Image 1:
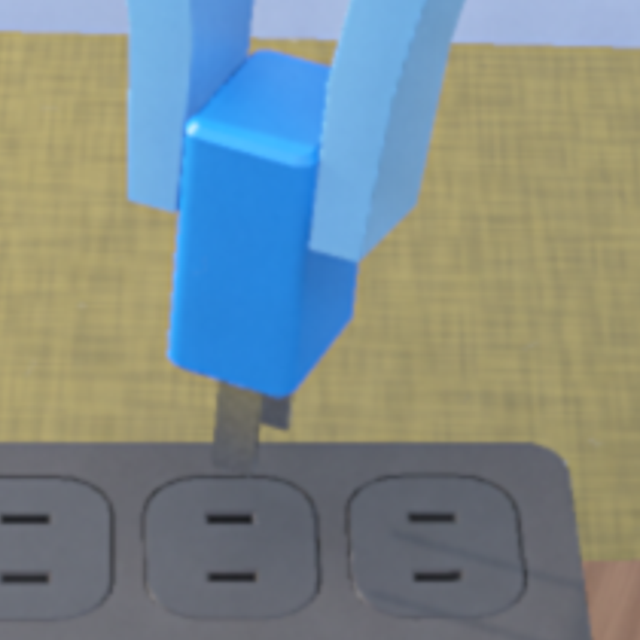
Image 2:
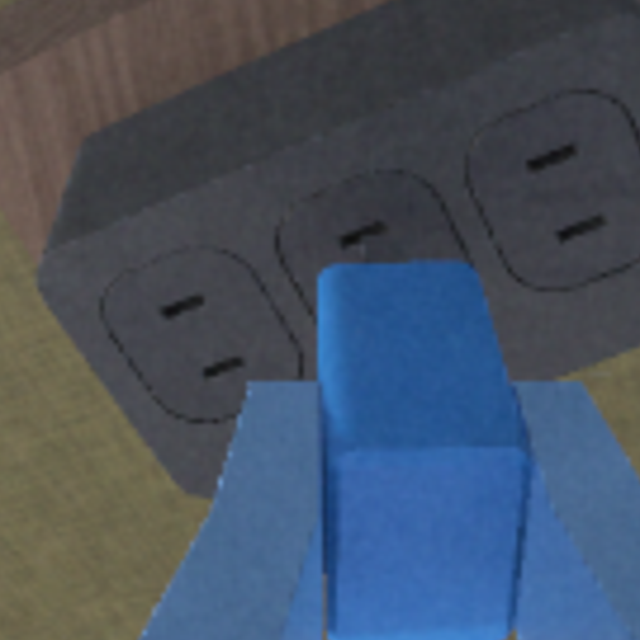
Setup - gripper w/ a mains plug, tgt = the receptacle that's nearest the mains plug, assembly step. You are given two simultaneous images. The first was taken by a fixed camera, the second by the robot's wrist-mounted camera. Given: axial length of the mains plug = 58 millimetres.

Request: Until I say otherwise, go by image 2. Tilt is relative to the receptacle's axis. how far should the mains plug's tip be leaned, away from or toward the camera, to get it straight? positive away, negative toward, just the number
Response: -5°

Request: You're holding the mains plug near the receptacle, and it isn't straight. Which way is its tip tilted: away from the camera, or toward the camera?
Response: away

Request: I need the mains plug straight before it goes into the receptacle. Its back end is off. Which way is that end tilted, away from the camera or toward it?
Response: Toward the camera.

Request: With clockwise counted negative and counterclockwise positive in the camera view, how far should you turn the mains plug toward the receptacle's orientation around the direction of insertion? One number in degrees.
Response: +25°

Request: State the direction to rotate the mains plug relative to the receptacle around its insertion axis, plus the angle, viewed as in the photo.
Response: counterclockwise, 25°

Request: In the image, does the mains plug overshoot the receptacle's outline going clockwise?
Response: Yes.

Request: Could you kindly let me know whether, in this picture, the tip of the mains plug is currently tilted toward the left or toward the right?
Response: The tip is tilted toward the left.

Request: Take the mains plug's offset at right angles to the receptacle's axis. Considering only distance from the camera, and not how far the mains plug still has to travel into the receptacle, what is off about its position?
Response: It is too close to the camera

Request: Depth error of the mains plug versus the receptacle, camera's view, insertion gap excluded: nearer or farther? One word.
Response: nearer
